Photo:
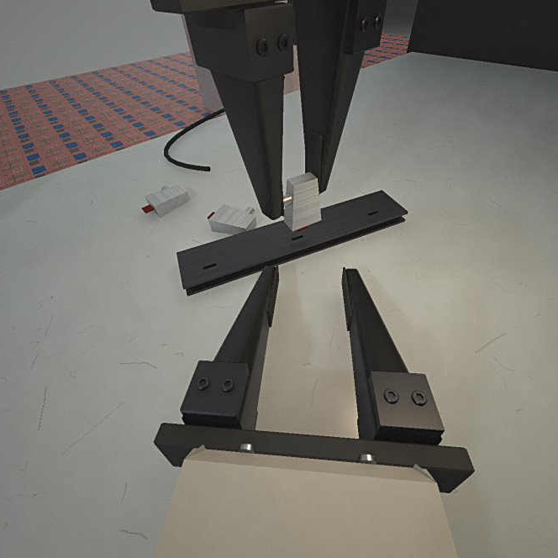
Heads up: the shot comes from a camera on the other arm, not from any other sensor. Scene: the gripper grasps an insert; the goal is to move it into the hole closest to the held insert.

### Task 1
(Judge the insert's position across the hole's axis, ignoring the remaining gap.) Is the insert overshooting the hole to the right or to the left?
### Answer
right
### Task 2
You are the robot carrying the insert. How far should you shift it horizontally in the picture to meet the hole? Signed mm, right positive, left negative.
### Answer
-3.4 mm
